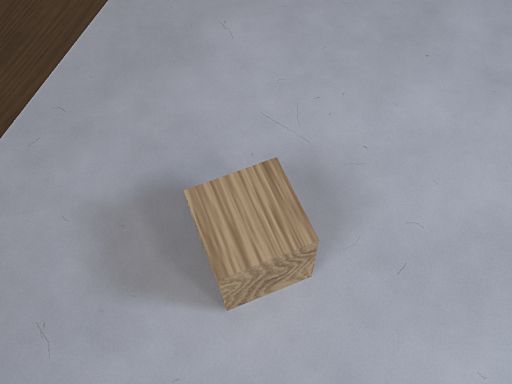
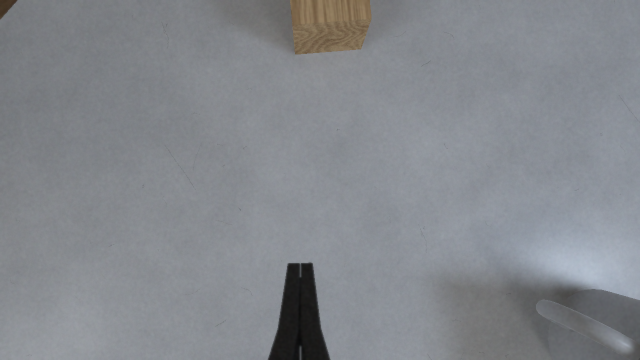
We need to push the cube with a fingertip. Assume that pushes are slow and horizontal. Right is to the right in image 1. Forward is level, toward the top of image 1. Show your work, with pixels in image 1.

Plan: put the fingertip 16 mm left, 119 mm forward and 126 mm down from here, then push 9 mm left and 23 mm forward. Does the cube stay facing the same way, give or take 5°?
Center of mass: [251, 235]
Path: [284, 317] to [264, 272]
The line of the push goes through the center of mass.
That leaves almost no lever to turn it.
Answer: Yes.
